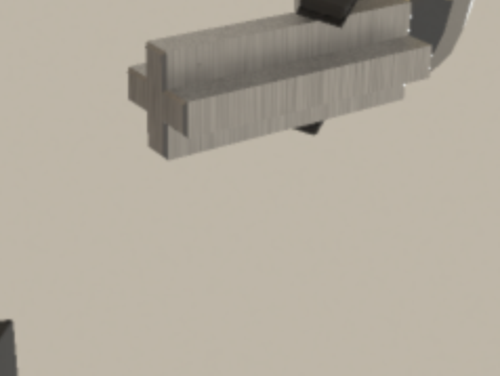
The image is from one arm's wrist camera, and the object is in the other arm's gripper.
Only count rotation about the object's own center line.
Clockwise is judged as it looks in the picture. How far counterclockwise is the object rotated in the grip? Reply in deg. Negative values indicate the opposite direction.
14
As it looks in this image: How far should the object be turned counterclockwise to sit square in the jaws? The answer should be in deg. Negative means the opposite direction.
-14
